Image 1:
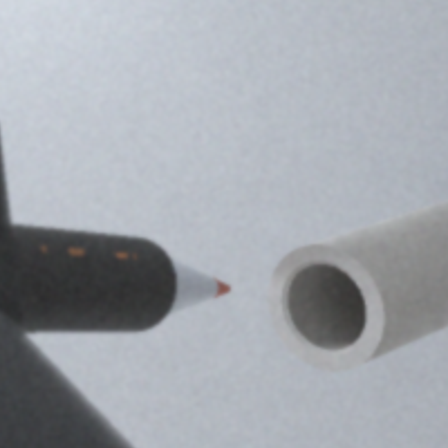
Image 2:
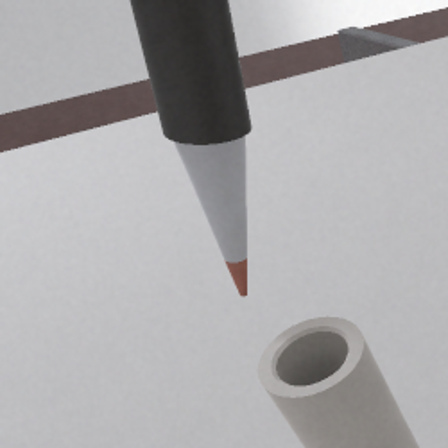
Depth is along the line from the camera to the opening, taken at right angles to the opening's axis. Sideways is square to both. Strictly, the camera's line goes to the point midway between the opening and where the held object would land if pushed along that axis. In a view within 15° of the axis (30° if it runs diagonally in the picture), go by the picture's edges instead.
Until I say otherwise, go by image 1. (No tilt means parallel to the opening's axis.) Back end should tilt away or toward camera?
away

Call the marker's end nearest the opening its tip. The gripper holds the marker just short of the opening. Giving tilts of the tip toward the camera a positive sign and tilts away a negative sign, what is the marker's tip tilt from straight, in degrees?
-15°

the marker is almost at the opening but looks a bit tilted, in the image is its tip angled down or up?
its tip is angled down.

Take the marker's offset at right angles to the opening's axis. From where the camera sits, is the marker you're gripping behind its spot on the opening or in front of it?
Behind

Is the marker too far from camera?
Yes

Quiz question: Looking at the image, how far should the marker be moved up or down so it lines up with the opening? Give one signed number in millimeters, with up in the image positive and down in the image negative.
-7 mm
